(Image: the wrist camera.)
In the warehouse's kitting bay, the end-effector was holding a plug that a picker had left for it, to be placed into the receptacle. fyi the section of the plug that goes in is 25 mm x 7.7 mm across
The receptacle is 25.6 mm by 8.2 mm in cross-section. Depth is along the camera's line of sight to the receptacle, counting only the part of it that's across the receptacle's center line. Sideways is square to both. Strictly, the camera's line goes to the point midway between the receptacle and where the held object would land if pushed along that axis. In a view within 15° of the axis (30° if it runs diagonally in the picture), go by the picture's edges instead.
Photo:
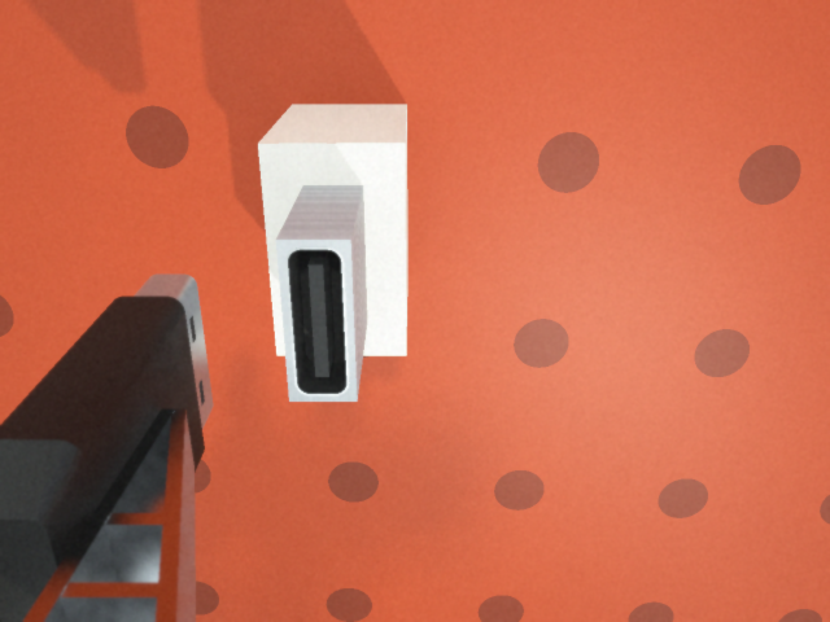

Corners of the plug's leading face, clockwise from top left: x=146, y=273, x=196, y=273, x=214, y=412, x=168, y=412
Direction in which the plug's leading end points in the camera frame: [0.00, -0.42, 0.91]
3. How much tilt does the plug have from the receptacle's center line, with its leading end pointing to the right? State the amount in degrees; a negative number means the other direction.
0
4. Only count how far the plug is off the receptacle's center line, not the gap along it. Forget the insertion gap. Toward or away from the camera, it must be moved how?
Toward the camera
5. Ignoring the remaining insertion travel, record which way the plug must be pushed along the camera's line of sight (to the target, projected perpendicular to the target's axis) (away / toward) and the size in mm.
Toward, 12.4 mm
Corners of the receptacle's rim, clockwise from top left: x=286, y=249, x=341, y=249, x=347, y=393, x=298, y=393
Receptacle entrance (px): x=318, y=325
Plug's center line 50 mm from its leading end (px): x=35, y=581
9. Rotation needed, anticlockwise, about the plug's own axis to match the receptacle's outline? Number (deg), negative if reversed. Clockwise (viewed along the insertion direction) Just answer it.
0
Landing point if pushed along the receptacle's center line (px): x=184, y=342
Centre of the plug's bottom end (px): x=182, y=346
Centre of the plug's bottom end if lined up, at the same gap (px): x=317, y=328
